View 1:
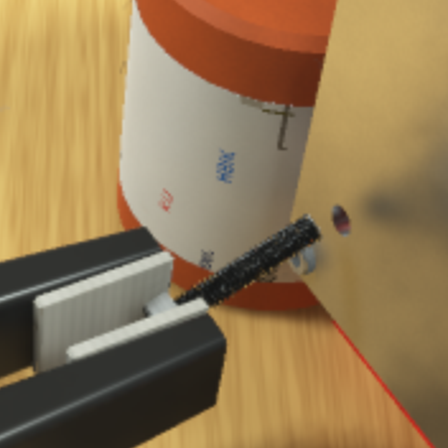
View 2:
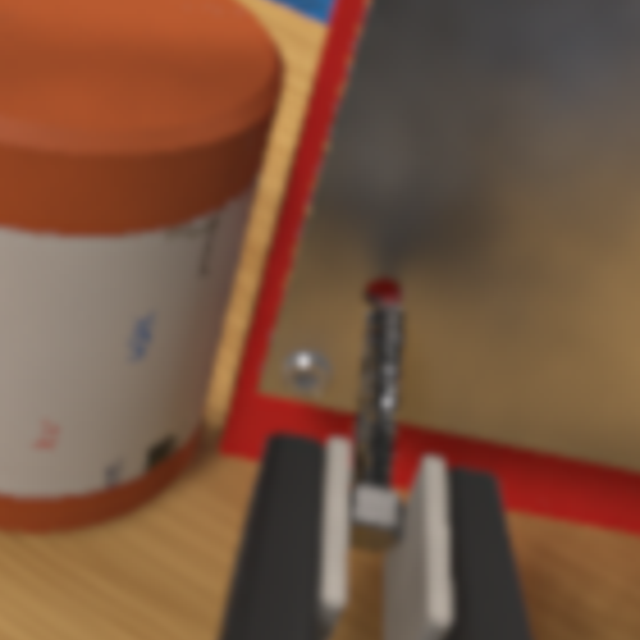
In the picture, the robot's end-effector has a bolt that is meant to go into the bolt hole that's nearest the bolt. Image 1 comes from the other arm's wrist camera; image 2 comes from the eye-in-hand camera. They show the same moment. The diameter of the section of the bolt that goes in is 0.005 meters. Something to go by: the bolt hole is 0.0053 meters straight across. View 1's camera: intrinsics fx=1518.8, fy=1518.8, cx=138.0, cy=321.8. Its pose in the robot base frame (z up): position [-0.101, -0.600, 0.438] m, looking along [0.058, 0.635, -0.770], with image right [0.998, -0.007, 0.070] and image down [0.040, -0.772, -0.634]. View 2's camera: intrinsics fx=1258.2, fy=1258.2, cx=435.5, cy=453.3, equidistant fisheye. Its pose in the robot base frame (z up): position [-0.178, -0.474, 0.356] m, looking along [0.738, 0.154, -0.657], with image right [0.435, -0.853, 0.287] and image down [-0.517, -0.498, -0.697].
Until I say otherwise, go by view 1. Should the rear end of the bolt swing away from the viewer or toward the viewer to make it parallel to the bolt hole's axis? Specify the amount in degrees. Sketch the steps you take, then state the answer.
If it were straight, the bolt would be seen about 62° from end-on
It's seen about 78° from end-on
Its rear end leans 78 - 62 = 16° away from the viewer, so its tip points toward the viewer
Final answer: 16° toward

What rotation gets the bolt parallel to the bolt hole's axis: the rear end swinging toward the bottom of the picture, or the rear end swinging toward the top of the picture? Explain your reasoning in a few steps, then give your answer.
Tip at (314, 226)
20 mm back along its center line: (207, 294)
If it were straight, that would be at (204, 266)
The difference has a component of 27.0 px toward the bottom of the picture
At about 6.47 px/mm, that's 27.0 / 6.47 = 4.2 mm
Its rear end leans asin(4.2 / 20) = 12° that way, so its tip points toward the top of the picture
Final answer: up

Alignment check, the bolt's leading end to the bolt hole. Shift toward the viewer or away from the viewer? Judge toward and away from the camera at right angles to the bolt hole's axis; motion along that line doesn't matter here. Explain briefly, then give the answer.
View 1: tip at (314, 226), bolt hole at (341, 220)
View 2: tip at (386, 313), bolt hole at (383, 294)
Let g be the gap along the axis, d the offset away from view 1's camera, and s the offset downward in view 1
s ≈ -0.6 mm
In view 1 it looks 4.3 mm out along the axis: 0.87 g + 0.49 d = 4.3
In view 2 it looks 0.3 mm across the axis (right is positive): -0.77 d + 0.64 s = 0.3
Solving: g = 5.4 mm, d = -0.9 mm
Final answer: away

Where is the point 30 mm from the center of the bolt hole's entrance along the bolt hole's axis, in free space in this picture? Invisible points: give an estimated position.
(178, 281)

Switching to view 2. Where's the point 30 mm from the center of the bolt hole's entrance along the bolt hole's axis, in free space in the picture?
(381, 460)

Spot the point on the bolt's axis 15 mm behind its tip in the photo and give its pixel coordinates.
(376, 421)

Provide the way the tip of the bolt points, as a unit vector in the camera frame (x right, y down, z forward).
[0.06, -0.89, 0.46]

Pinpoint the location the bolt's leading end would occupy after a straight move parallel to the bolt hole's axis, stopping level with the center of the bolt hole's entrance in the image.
(386, 287)

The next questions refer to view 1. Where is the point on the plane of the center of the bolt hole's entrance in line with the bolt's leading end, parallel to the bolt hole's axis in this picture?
(342, 215)
